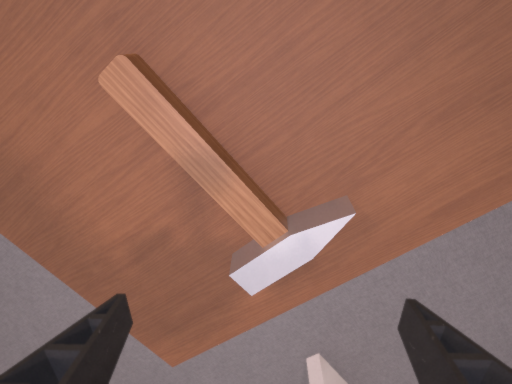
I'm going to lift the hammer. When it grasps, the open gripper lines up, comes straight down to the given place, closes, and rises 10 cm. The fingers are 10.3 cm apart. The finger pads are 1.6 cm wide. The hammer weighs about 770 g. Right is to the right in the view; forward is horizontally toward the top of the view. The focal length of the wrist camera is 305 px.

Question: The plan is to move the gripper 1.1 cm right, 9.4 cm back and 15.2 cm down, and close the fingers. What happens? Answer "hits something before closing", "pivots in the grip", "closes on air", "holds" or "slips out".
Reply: pivots in the grip

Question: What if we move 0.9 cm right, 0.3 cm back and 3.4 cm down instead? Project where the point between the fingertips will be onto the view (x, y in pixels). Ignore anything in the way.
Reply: (282, 260)

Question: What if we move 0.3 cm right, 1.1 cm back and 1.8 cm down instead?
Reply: (269, 297)

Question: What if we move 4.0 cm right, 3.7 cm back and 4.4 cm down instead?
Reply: (336, 299)

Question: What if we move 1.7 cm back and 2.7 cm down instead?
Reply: (263, 292)
